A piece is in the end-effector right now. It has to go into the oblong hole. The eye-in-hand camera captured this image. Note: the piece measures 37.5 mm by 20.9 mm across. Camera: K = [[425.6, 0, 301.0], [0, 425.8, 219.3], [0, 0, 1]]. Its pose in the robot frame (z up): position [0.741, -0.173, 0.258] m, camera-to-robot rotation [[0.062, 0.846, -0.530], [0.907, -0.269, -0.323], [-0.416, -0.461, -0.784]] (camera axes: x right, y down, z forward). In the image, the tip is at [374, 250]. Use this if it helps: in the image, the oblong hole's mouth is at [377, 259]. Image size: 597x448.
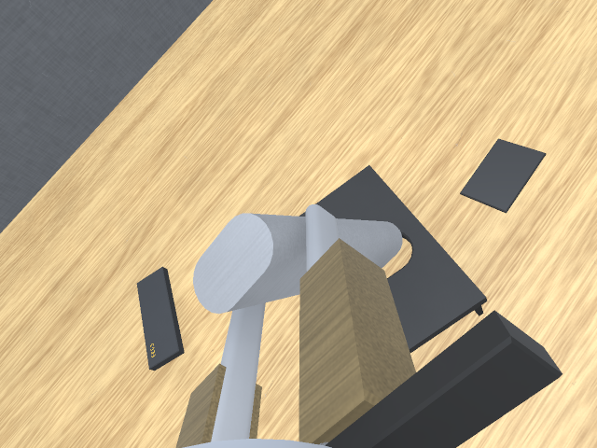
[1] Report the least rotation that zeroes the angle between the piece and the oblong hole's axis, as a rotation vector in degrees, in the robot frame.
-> [-11, -24, 0]

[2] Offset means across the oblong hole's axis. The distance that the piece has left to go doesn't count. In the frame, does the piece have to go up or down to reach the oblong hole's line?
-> It has to go down in the frame.

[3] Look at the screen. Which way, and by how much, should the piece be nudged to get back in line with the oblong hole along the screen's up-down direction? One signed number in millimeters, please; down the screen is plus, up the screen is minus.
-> +2 mm

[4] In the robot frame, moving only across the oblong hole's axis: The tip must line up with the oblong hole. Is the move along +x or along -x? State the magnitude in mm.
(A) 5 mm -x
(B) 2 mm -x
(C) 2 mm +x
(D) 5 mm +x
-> C

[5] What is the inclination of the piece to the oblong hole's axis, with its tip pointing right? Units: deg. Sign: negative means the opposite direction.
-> 9

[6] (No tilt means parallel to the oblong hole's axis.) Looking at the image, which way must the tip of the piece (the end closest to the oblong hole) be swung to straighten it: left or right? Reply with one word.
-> left

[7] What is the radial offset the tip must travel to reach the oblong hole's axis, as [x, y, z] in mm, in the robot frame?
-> [1.5, -0.7, 0.0]

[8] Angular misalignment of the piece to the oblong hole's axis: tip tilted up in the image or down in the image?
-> up

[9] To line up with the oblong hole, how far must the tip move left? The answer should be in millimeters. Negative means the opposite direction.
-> 1

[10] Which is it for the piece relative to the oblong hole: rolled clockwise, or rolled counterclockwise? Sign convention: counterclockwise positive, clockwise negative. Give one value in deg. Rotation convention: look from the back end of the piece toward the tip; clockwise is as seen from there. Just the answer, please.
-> 2
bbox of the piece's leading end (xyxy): [347, 221, 402, 278]
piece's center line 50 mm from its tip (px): [334, 254]
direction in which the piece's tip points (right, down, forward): [0.52, 0.02, 0.86]
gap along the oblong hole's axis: 9 mm
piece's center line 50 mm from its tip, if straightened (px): [344, 207]
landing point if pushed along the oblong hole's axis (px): [378, 256]
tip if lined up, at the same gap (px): [373, 252]
